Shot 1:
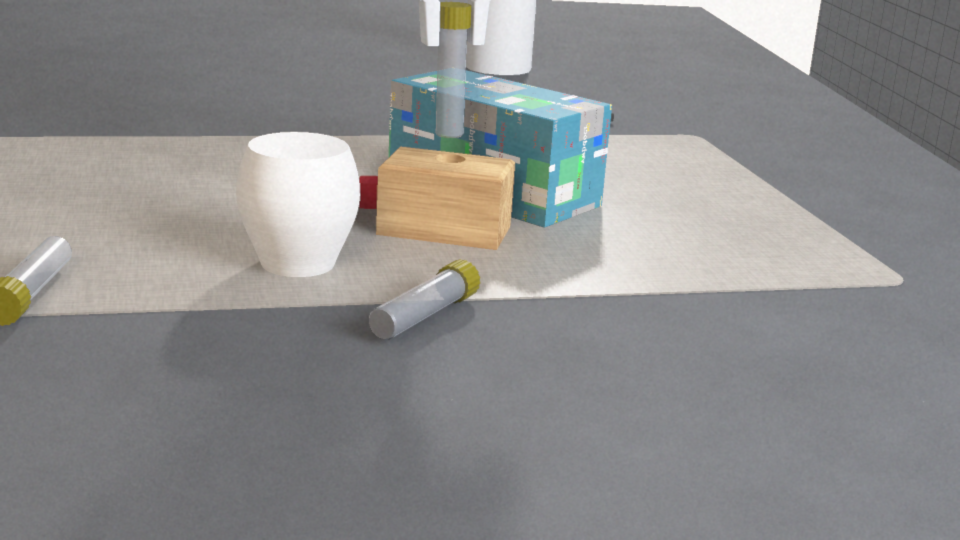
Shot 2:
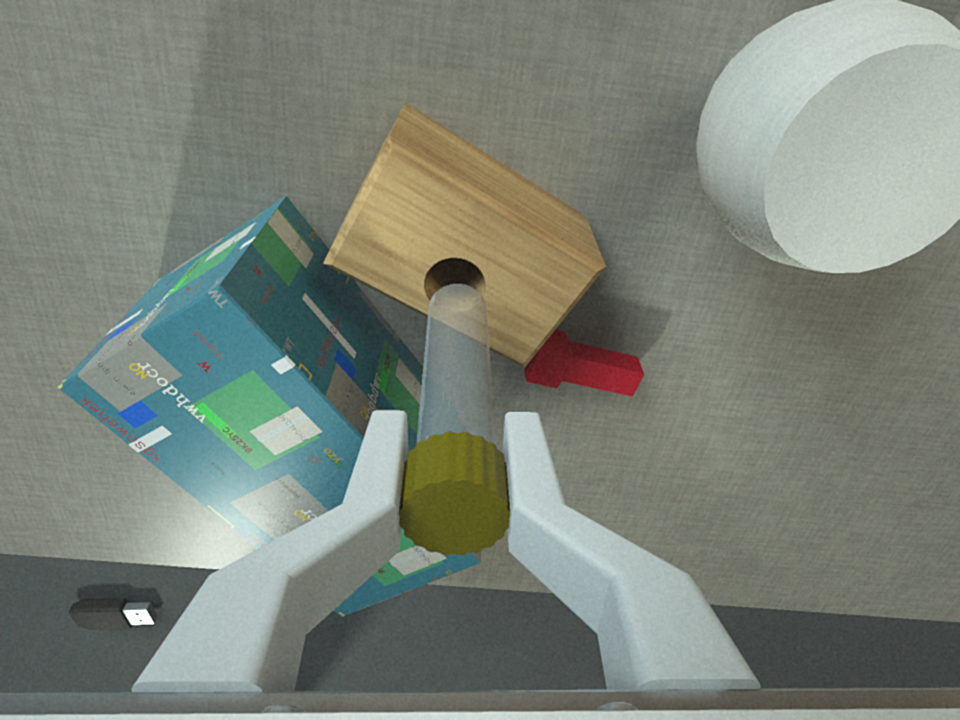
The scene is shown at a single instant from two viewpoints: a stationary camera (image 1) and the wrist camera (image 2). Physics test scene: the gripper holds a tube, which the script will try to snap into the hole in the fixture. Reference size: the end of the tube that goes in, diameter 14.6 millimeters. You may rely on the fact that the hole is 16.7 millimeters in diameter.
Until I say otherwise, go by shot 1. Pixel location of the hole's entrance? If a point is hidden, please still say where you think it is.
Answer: [449, 158]
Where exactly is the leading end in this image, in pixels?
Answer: [449, 134]
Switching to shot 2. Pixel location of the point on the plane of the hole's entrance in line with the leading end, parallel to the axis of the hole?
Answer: [459, 283]
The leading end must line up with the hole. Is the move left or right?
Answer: Left
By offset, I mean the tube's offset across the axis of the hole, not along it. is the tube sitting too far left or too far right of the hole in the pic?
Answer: too far right
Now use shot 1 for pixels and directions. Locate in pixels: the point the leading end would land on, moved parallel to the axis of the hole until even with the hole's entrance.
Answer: [448, 158]
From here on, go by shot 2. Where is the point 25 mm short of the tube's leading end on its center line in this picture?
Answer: [457, 365]
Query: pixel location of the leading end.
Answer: [457, 307]
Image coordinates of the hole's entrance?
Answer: [454, 285]
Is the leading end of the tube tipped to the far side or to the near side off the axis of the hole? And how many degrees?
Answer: 0 degrees
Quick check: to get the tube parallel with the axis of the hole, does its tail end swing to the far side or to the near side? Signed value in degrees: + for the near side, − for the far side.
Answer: 0
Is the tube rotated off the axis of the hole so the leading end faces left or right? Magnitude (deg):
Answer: 1 degree left
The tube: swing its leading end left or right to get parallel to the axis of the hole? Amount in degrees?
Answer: 1 degree right
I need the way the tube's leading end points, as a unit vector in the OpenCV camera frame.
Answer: [-0.02, -0.57, 0.82]
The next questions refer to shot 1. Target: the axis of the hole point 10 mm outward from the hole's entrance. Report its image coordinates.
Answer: [450, 140]
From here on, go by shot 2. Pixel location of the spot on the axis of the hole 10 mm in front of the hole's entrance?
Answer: [453, 304]
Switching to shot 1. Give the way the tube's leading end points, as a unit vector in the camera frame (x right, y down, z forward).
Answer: [-0.04, 0.93, 0.36]
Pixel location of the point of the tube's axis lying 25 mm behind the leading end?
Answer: [450, 87]
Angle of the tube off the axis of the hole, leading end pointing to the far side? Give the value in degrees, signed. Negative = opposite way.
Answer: 0
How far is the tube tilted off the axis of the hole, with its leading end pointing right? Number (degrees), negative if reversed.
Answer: 1
